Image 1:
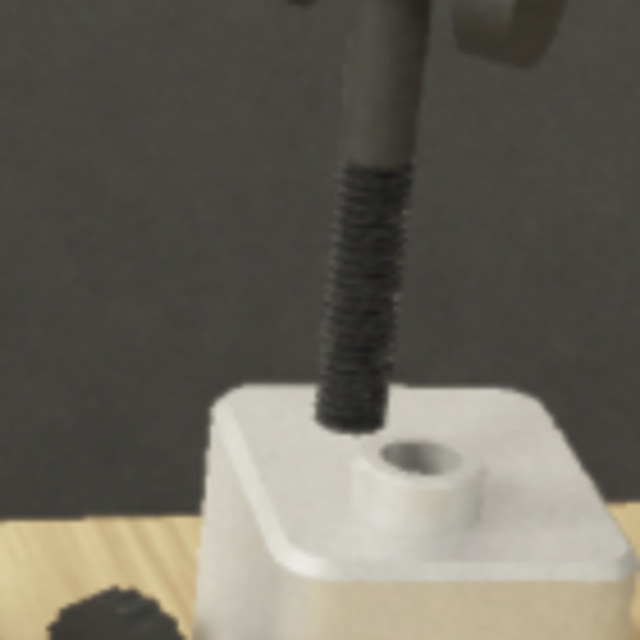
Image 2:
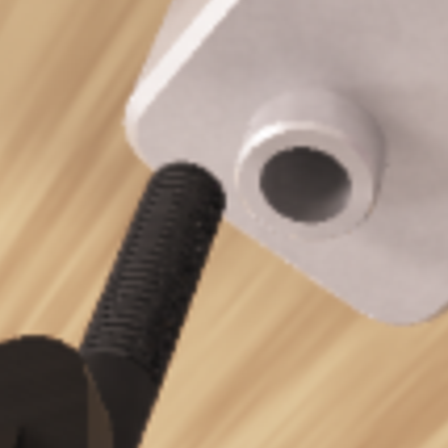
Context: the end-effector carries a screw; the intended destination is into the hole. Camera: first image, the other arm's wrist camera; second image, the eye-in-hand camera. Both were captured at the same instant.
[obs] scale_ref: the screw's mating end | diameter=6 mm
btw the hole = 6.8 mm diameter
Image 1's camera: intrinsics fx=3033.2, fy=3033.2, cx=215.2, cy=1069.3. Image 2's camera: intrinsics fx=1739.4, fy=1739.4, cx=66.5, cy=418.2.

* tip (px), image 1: (349, 421)
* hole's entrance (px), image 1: (421, 457)
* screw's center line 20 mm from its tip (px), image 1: (375, 170)
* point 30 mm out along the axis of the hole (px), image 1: (472, 86)
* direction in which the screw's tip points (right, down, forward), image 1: [-0.07, 0.82, 0.56]
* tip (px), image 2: (187, 193)
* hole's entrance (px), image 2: (305, 185)
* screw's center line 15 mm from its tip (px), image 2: (136, 325)
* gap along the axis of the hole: 4 mm
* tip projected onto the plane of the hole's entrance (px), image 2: (200, 158)
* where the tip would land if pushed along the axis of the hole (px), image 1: (343, 473)

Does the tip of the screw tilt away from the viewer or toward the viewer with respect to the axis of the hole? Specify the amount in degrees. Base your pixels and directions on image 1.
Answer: 0°

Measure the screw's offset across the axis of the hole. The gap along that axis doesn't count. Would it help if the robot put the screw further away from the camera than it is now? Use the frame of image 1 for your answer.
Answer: Yes

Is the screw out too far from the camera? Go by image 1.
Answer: No

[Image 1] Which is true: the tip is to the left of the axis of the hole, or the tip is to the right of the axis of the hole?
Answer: left

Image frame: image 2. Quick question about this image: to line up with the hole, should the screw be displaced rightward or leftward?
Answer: It should be displaced rightward.

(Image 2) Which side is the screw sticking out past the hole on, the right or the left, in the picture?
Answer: left
